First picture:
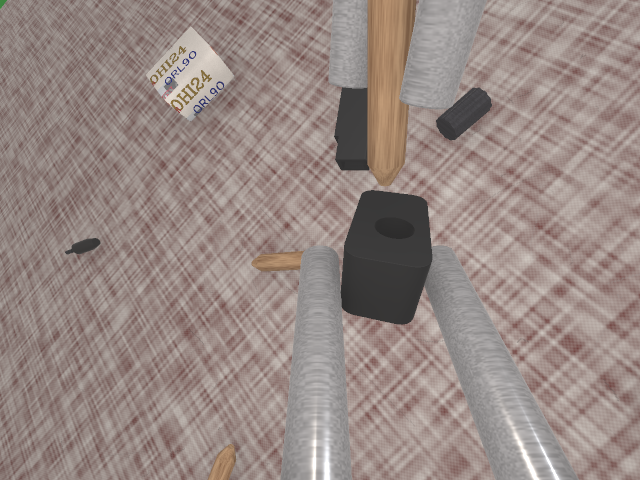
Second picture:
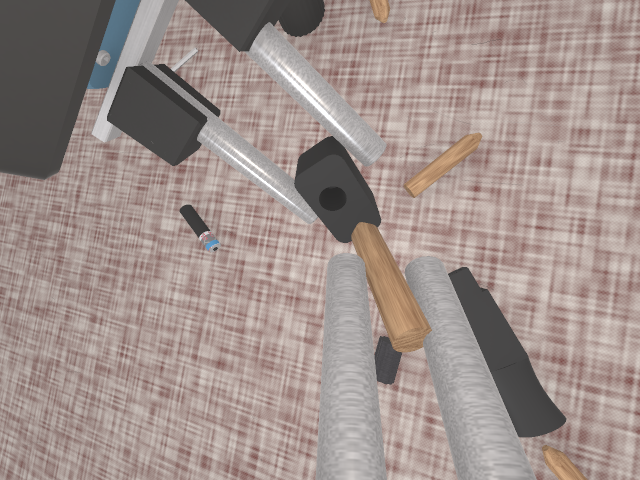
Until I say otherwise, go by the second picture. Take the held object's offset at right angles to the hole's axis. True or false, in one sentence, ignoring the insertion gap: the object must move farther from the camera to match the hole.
False, it must not move farther from the camera.

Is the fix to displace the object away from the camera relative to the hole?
No

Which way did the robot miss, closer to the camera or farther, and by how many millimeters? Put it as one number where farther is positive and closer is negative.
+10.8 mm

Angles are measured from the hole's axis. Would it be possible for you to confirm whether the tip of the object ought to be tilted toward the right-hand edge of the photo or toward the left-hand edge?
It ought to be tilted toward the right-hand edge.

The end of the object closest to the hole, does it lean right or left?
It leans left.

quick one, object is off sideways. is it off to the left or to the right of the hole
to the right
